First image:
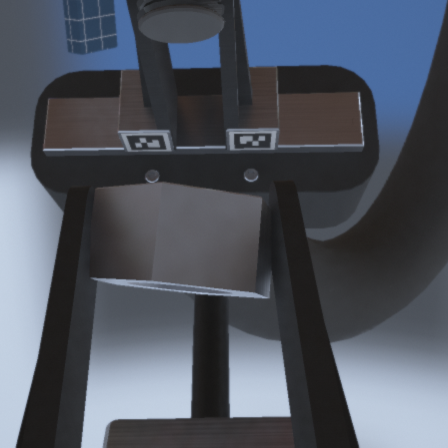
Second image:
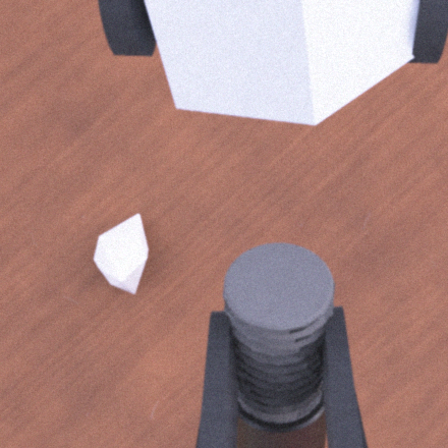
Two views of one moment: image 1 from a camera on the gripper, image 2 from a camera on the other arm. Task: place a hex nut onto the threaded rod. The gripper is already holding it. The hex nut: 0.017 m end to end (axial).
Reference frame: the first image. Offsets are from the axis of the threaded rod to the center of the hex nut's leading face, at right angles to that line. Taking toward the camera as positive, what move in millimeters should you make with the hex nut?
-10 mm
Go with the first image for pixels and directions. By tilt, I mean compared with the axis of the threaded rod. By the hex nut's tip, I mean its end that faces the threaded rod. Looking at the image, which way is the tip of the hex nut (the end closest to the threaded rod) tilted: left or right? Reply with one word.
right
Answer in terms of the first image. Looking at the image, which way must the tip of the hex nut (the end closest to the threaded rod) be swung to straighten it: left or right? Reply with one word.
left
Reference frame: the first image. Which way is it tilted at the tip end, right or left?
right
